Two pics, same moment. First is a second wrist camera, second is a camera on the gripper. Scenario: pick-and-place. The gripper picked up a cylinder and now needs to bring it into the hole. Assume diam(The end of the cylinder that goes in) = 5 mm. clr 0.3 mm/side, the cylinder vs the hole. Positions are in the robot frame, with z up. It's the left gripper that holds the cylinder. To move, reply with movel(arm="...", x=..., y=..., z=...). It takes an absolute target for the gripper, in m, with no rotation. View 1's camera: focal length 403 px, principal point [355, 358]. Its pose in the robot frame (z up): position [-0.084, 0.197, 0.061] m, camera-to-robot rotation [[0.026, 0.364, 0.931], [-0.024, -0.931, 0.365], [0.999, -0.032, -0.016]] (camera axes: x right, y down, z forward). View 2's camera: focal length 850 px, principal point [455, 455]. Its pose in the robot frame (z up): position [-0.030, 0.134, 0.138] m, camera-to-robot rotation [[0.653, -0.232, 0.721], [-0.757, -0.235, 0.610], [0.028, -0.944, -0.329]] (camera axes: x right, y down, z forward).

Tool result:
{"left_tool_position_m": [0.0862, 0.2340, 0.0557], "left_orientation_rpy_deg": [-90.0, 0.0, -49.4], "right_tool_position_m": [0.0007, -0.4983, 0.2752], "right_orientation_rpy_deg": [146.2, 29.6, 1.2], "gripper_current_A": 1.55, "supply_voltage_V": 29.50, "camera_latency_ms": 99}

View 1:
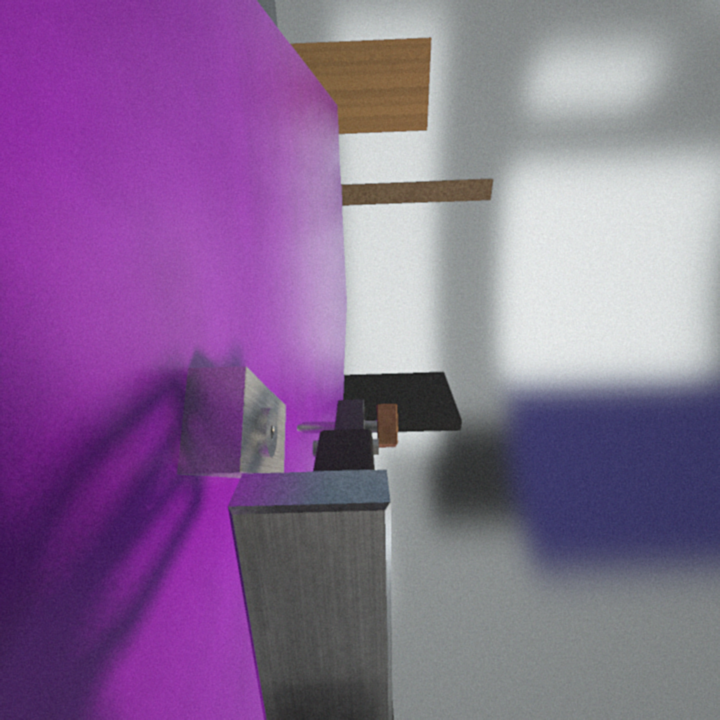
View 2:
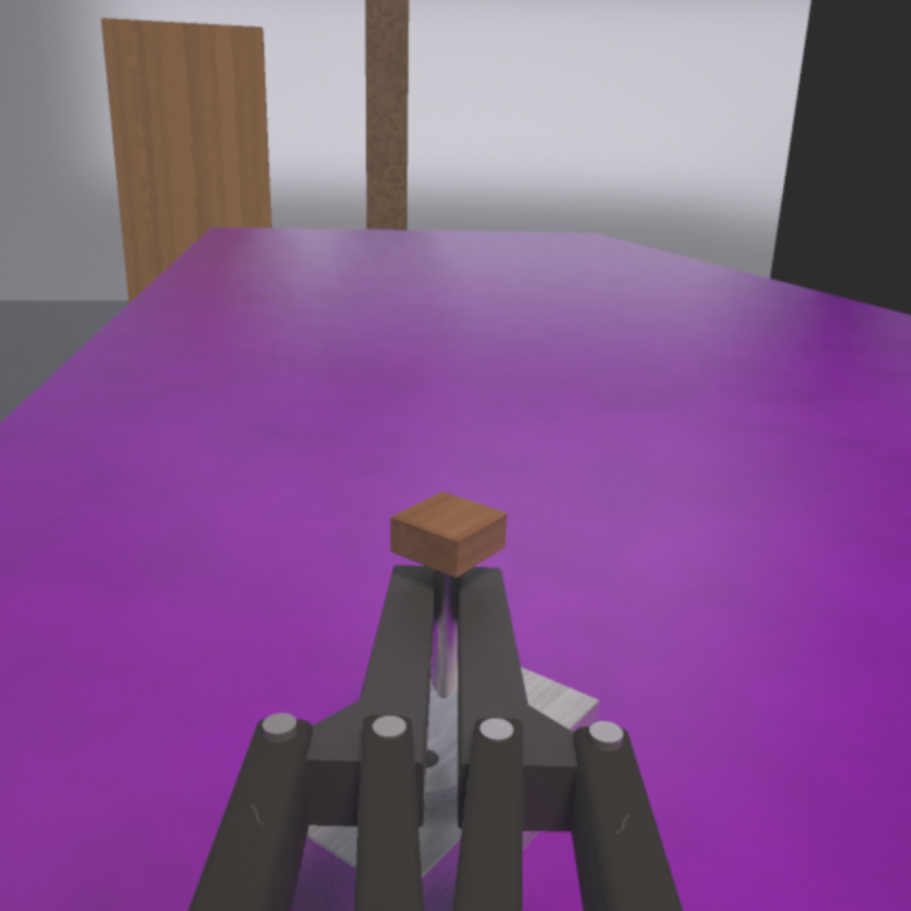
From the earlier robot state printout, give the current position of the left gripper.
[0.0862, 0.2340, 0.0557]

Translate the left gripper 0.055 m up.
movel(arm="left", x=0.0862, y=0.2340, z=0.1107)

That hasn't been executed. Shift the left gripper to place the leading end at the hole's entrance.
movel(arm="left", x=0.0769, y=0.2306, z=0.0472)
